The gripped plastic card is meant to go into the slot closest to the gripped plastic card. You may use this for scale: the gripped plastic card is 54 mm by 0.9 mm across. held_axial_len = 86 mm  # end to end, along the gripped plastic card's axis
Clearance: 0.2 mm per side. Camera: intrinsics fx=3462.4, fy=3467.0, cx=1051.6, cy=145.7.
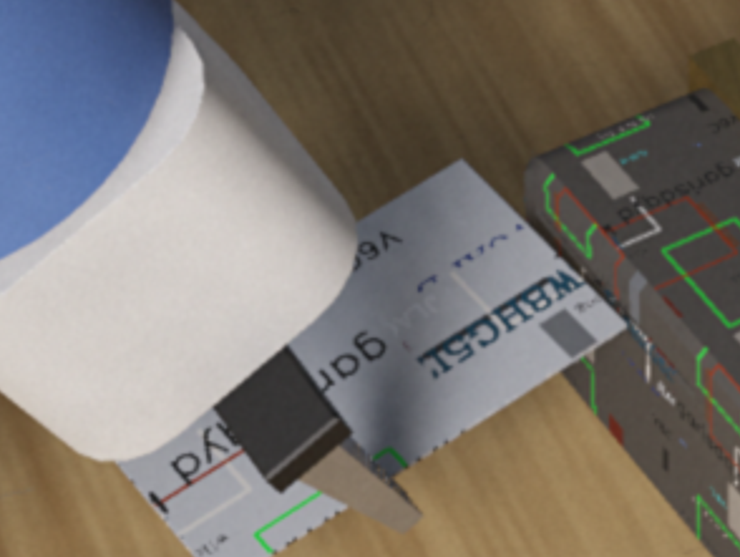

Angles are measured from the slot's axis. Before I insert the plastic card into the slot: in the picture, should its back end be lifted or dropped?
Lifted
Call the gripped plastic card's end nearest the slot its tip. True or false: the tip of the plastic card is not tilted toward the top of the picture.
False
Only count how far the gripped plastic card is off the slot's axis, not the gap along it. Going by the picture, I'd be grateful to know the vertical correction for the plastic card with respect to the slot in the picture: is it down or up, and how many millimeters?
Down, 15 mm
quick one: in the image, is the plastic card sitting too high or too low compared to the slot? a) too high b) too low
a
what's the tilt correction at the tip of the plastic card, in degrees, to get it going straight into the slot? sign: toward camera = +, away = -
-4°
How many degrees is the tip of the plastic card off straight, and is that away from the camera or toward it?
4°, toward the camera
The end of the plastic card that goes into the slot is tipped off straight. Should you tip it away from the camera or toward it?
away
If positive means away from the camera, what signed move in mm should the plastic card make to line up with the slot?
-12 mm
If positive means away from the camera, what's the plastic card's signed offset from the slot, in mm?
+12 mm
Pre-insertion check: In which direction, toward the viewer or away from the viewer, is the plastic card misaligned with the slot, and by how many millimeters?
Away from the viewer, 12 mm
